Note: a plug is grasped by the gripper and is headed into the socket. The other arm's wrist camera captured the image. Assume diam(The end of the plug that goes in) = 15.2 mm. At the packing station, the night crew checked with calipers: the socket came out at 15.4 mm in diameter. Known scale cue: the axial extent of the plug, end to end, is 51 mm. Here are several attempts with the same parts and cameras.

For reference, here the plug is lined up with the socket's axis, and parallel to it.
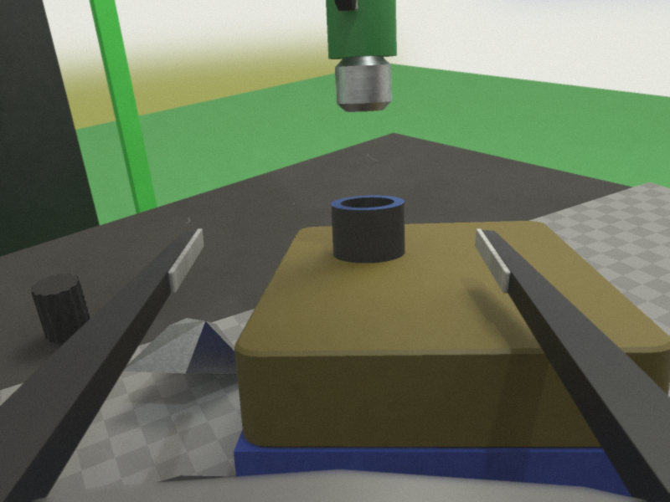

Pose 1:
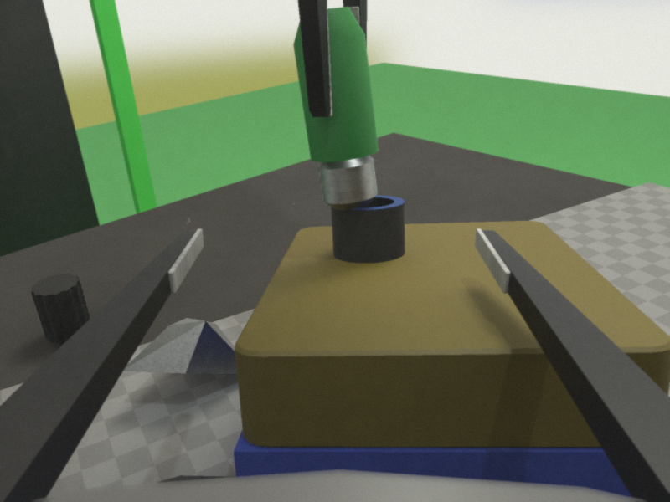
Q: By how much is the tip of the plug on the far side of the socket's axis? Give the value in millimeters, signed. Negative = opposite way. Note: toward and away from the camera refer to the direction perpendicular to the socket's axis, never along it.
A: -5.4
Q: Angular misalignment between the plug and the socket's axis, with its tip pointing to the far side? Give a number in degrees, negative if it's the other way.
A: 3
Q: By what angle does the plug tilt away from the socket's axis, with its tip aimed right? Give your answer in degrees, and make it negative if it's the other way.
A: 5
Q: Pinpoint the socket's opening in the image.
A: (367, 202)
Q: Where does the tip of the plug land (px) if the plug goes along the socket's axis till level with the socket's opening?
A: (351, 206)

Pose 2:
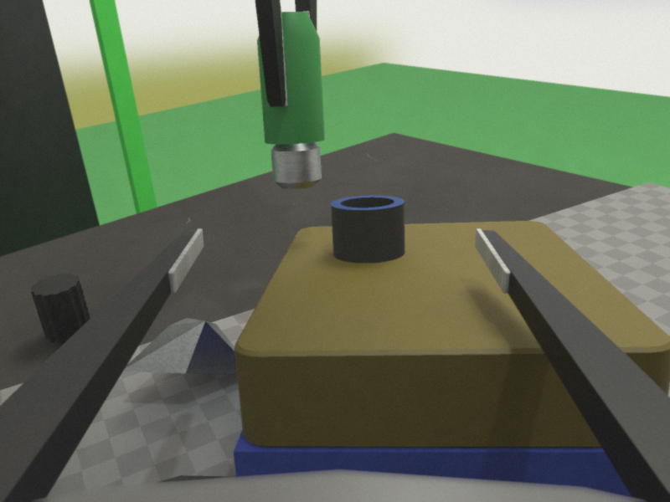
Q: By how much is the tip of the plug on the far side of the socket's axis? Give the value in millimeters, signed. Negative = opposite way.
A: 18.2
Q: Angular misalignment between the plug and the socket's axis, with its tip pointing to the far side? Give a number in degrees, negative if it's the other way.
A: 0
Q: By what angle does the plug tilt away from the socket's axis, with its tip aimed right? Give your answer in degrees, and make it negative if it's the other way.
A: 0
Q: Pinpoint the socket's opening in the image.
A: (367, 202)
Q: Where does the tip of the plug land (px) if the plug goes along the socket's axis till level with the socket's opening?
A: (298, 194)

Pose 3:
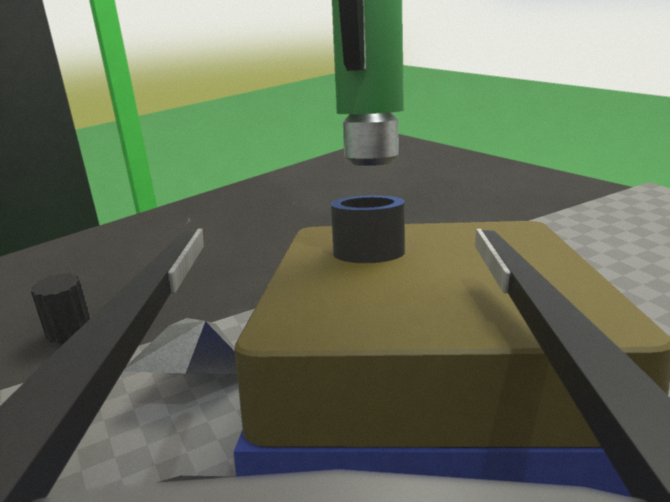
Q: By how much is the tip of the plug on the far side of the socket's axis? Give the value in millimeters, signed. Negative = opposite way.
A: -0.5
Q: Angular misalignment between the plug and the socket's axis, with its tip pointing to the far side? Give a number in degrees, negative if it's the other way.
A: 0
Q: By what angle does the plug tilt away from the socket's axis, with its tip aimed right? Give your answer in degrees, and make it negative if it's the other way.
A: 0
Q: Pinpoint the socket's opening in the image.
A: (367, 202)
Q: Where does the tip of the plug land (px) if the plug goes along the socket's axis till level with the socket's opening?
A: (372, 202)

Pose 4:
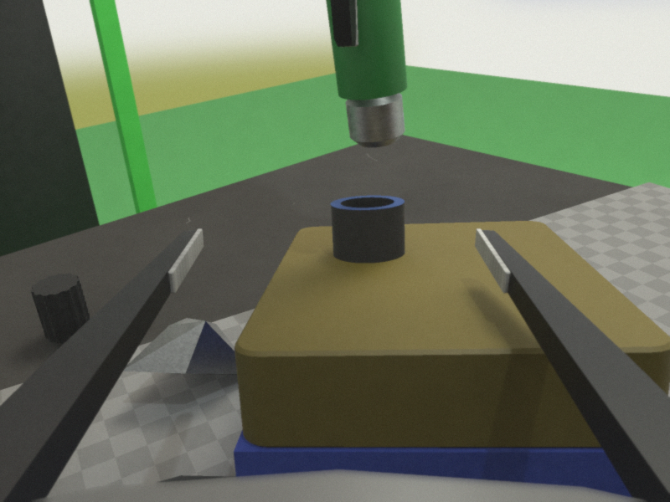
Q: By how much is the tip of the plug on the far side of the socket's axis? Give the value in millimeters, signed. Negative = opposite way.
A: -1.4
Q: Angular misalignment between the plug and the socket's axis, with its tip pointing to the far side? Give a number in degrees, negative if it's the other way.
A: 12
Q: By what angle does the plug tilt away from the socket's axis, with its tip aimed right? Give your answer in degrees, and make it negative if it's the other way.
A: 4
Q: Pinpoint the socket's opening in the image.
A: (367, 202)
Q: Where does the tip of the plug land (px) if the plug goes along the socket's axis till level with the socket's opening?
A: (379, 202)

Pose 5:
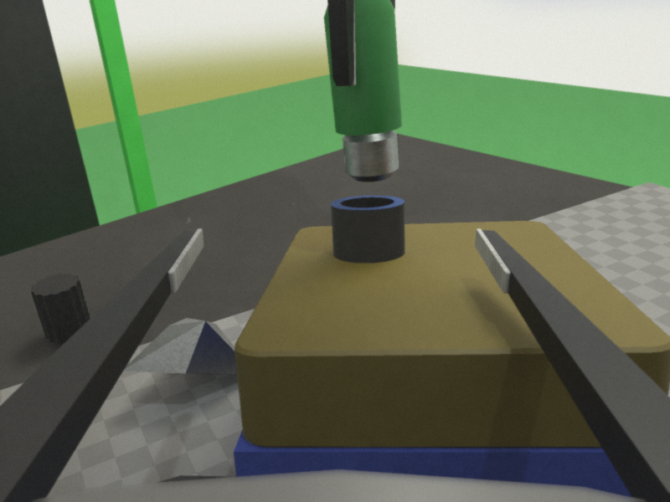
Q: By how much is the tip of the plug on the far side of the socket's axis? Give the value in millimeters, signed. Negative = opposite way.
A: 1.7
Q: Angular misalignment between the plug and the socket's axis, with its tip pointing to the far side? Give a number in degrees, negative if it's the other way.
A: 7
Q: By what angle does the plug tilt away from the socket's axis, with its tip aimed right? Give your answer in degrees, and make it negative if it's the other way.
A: 3
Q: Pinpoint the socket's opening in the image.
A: (367, 202)
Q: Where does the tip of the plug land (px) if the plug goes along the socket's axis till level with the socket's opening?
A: (373, 201)

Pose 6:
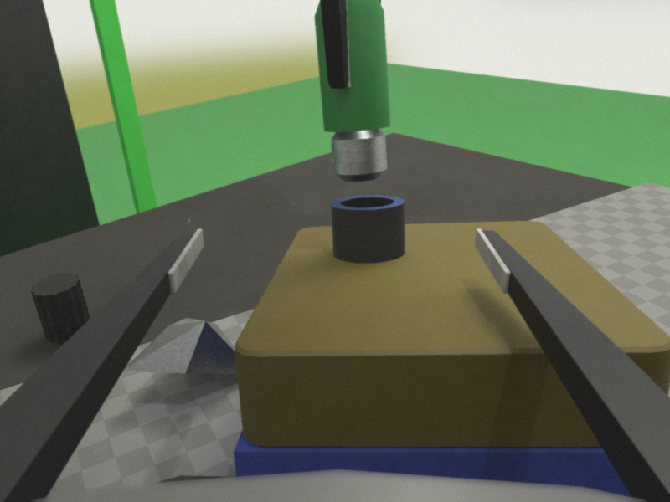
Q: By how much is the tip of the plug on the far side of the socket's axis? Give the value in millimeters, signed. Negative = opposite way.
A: -0.3
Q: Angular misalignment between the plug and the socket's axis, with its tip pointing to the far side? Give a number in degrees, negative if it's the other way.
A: 0
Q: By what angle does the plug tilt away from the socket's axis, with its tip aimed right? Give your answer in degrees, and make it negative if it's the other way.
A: 2
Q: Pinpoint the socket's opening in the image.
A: (367, 202)
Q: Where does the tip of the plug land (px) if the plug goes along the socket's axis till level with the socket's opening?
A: (361, 202)

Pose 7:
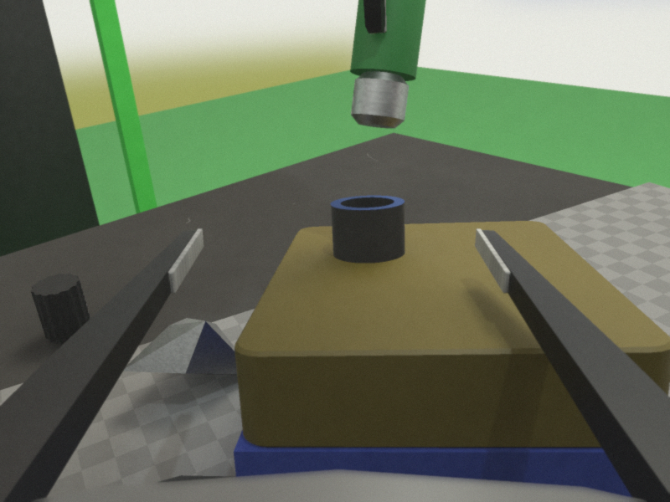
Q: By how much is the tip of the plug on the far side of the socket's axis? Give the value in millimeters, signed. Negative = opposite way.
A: 3.2
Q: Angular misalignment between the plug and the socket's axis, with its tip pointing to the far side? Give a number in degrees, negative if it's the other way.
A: -8
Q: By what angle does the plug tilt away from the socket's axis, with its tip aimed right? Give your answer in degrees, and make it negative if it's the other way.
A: -9
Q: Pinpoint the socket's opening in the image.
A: (367, 202)
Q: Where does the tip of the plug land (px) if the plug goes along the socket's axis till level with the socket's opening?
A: (378, 199)
